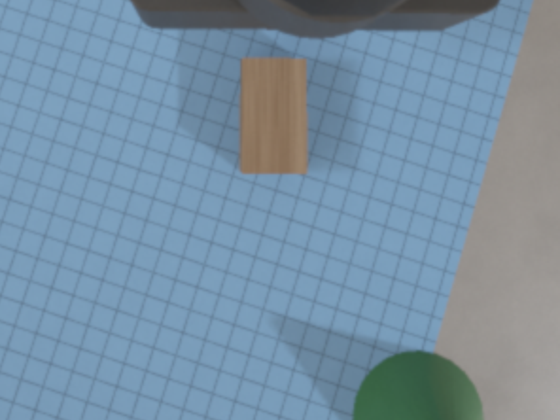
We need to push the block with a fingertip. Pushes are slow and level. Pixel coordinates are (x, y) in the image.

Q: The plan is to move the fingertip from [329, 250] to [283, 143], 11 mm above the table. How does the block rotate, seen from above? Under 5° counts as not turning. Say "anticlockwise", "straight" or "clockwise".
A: straight
